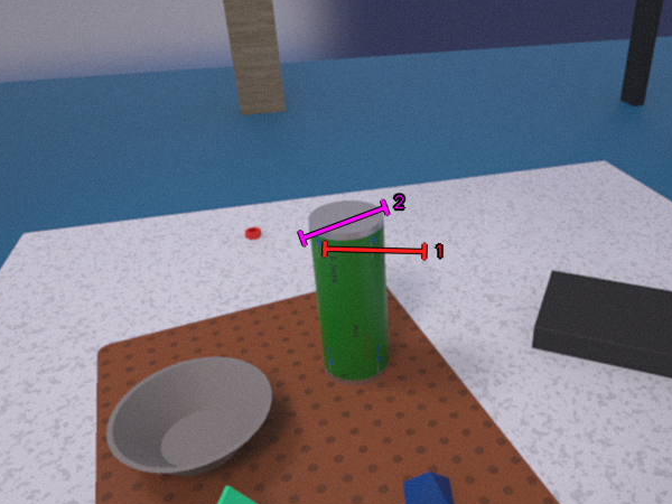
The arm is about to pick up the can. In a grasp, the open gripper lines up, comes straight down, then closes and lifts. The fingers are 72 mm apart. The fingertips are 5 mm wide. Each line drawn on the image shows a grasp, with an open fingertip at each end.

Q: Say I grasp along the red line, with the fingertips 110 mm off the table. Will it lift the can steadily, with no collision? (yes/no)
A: no
